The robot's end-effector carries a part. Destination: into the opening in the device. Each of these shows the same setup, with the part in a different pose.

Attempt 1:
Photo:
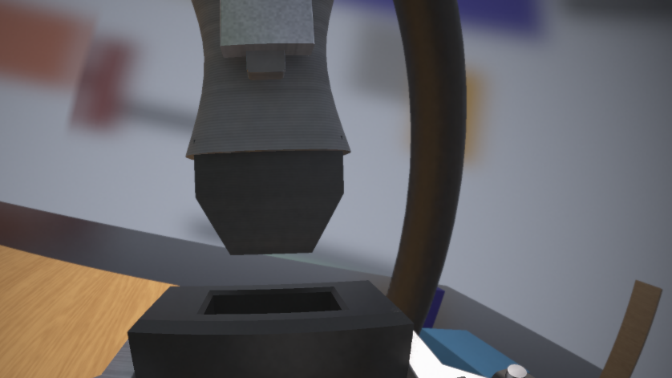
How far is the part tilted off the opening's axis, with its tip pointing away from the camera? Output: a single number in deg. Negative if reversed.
0.0
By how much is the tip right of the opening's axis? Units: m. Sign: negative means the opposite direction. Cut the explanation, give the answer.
0.000
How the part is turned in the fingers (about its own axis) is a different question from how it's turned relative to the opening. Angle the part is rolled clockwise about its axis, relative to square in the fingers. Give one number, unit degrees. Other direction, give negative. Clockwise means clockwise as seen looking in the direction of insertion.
0.0
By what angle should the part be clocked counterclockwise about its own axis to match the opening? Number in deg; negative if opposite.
0.0
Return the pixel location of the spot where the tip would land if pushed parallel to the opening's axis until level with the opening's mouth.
[272, 299]

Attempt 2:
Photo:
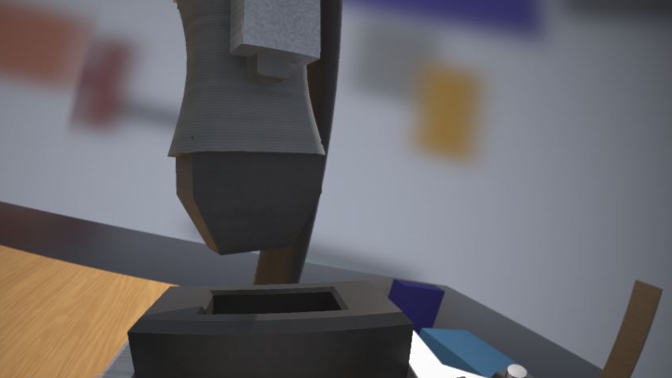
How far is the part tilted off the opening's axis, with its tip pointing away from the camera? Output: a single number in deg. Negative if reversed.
2.3
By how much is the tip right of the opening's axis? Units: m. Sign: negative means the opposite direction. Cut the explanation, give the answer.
-0.005
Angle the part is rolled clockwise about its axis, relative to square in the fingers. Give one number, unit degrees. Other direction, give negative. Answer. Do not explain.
0.0
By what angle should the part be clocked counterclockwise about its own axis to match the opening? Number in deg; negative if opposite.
-27.5
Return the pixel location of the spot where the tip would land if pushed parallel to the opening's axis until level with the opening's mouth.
[251, 297]

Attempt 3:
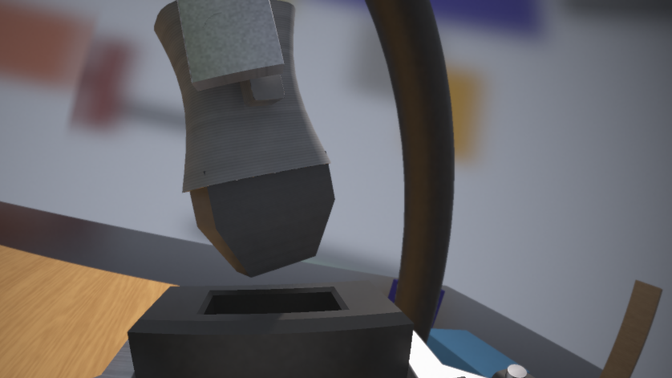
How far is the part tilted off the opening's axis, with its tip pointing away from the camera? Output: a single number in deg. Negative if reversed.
1.3
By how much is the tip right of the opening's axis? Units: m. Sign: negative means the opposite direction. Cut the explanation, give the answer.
0.001
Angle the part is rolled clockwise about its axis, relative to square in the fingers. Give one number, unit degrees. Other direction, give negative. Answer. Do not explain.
-26.7
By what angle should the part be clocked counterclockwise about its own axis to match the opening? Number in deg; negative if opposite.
-26.7
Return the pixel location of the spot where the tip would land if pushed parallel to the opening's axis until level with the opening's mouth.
[276, 293]

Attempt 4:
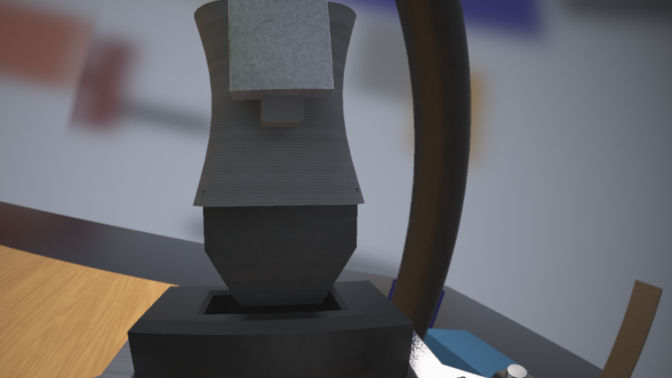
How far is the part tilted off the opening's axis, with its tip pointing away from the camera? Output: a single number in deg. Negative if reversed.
0.9
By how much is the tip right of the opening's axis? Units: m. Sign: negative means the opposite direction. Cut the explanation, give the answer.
0.002
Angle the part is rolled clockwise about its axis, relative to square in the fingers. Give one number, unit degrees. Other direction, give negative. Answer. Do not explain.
-2.4
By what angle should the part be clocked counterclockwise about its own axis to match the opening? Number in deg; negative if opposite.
-2.3
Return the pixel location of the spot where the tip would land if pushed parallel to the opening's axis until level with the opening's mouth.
[279, 303]

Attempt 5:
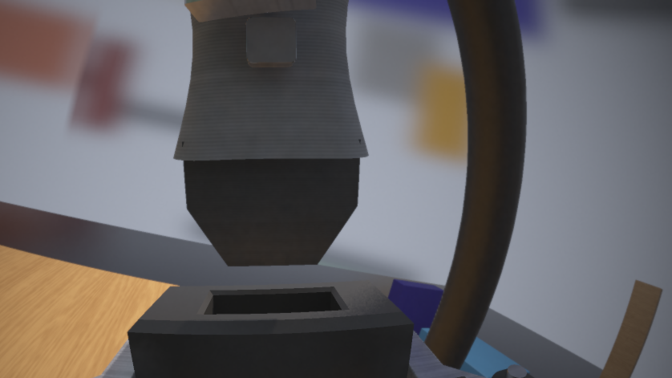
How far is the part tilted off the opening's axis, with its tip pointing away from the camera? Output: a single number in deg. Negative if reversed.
12.2
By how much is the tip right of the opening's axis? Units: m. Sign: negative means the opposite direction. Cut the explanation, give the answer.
0.000
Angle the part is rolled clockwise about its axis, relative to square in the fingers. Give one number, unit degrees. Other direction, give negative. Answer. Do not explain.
-10.6
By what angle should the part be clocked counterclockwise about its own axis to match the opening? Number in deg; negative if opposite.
-0.4
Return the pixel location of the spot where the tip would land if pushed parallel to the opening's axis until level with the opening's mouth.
[273, 310]

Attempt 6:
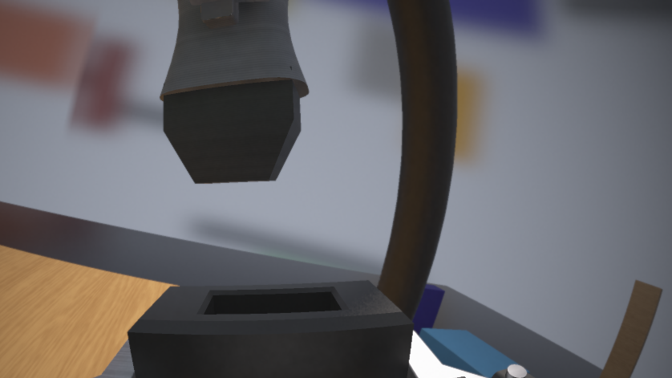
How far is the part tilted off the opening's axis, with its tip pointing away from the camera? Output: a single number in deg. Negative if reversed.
0.0
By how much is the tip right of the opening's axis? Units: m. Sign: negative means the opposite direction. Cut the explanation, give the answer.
-0.007
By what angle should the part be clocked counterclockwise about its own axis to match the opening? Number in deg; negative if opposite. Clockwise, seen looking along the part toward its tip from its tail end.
11.6
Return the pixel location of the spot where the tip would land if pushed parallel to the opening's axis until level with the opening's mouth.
[240, 294]

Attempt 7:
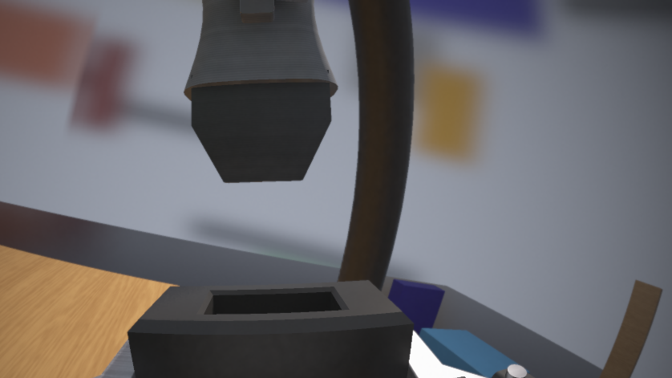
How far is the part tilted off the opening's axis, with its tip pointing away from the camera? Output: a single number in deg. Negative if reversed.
0.0
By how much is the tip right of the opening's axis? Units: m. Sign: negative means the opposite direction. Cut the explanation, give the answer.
-0.001
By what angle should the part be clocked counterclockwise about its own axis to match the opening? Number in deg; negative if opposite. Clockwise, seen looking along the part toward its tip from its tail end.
1.0
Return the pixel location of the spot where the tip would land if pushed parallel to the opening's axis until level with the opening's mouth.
[267, 295]
